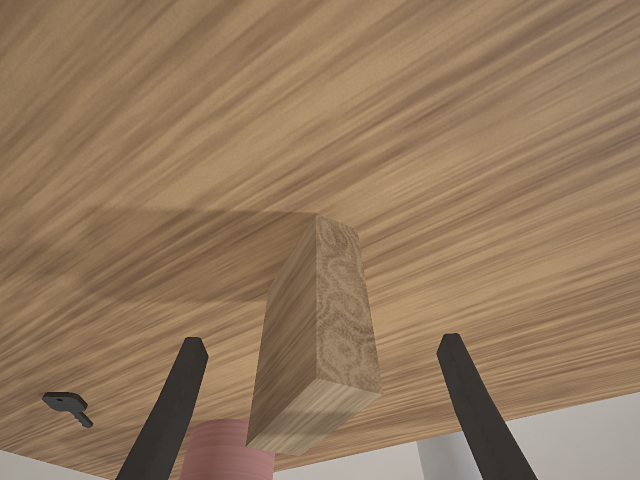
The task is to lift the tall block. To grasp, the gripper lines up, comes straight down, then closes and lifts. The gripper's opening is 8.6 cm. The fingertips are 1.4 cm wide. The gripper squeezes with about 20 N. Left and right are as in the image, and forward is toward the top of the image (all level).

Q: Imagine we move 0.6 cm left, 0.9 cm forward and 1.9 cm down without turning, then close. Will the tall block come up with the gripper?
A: Yes.

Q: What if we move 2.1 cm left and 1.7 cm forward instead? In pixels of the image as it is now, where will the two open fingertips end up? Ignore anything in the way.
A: (129, 320) and (387, 316)
